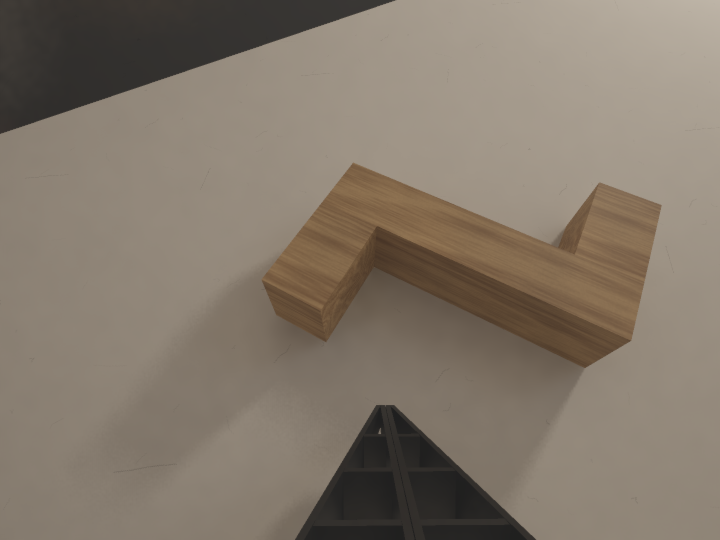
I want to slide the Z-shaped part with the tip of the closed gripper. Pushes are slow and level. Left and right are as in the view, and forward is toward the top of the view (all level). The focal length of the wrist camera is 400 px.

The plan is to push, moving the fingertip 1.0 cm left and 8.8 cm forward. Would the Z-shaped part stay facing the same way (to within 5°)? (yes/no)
no
